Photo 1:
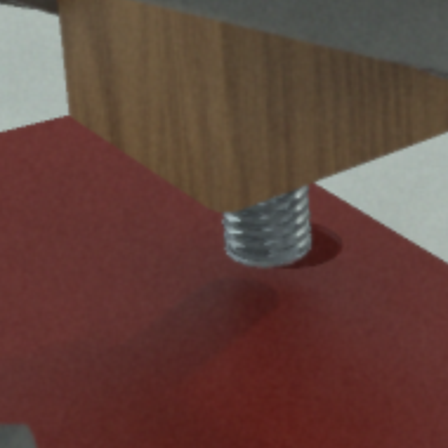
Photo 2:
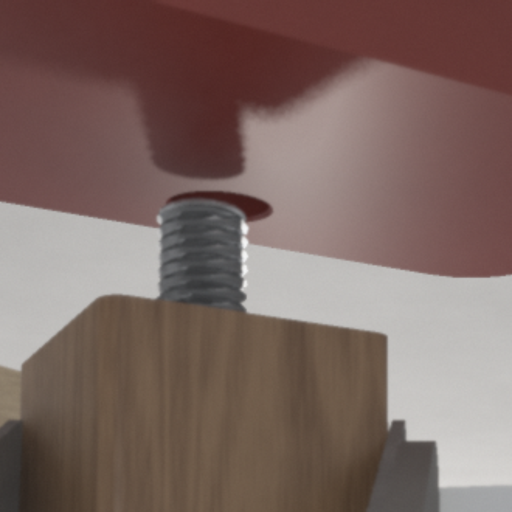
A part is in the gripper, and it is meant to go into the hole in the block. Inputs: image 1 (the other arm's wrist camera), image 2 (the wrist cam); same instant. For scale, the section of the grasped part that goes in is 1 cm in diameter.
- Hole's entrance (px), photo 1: (289, 243)
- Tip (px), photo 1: (268, 247)
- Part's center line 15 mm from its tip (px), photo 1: (261, 127)
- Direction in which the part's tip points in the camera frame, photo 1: [0.02, 0.82, 0.58]
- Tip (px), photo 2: (202, 213)
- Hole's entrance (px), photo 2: (220, 207)
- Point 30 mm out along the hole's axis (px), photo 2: (213, 459)
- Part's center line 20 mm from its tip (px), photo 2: (200, 386)
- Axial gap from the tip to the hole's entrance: 3.2 mm
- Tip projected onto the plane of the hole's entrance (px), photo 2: (203, 186)
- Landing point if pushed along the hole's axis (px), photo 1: (268, 272)
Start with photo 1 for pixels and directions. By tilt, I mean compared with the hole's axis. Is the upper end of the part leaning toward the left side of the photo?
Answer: Yes
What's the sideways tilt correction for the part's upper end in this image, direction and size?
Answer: Right, 3°
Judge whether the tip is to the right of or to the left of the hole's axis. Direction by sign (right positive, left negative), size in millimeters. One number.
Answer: -2.5
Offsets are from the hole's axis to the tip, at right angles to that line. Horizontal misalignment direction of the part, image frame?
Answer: left
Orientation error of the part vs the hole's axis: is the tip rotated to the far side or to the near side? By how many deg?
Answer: Far side, 3°
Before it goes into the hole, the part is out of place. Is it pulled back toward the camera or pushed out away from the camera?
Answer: Pulled back
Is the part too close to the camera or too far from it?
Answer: Too close
